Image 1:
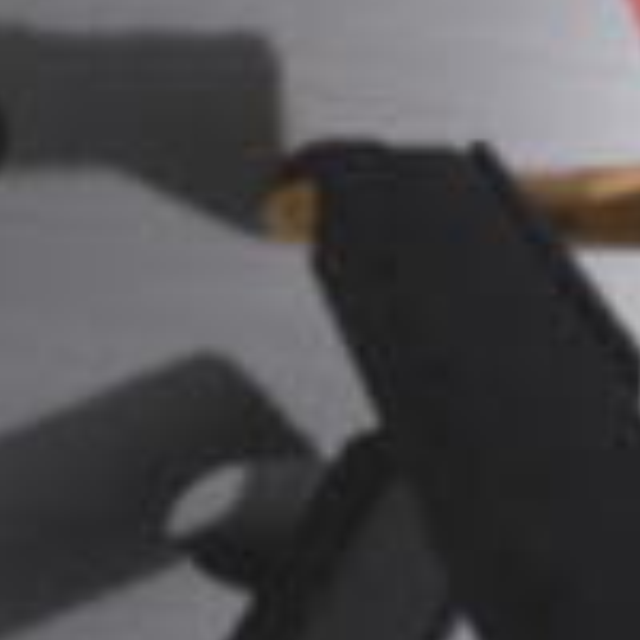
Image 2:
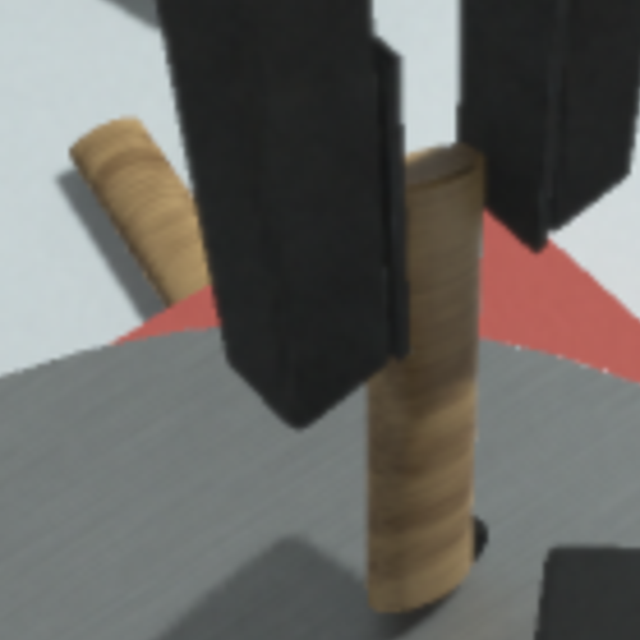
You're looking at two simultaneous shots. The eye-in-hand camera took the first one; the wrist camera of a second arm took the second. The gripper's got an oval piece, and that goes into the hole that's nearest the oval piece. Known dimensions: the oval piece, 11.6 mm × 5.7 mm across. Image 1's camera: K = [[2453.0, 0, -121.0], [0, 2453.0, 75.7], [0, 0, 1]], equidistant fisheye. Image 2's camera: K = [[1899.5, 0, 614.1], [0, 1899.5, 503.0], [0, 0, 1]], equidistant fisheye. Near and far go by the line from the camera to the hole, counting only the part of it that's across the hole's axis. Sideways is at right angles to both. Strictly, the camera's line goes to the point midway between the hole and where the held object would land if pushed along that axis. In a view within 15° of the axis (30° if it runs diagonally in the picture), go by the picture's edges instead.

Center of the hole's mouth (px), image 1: (356, 181)
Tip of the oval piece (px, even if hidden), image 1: (323, 216)
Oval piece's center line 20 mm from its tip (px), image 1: (459, 213)
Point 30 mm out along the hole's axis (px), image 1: (465, 239)
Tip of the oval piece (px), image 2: (419, 585)
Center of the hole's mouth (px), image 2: (427, 559)
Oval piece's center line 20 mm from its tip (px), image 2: (422, 406)
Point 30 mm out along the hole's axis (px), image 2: (393, 354)
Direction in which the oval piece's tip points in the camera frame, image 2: [-0.07, 0.79, 0.60]
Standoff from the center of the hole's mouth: 1.6 mm
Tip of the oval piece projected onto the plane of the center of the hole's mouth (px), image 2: (421, 595)
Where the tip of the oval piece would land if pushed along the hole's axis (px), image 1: (318, 214)
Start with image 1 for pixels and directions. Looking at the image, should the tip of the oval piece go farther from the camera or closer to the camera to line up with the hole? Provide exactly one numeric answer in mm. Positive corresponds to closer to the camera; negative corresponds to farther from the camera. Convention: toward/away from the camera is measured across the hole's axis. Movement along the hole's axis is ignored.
-1.4
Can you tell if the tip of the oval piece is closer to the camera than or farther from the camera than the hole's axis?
Closer
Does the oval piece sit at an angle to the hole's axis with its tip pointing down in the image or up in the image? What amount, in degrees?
15 deg down
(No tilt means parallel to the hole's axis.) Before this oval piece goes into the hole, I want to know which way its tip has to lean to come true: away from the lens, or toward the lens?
Away from the lens
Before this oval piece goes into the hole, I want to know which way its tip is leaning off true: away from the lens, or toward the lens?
Toward the lens
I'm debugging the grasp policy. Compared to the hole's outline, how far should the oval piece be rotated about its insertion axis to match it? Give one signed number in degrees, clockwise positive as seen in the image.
5°
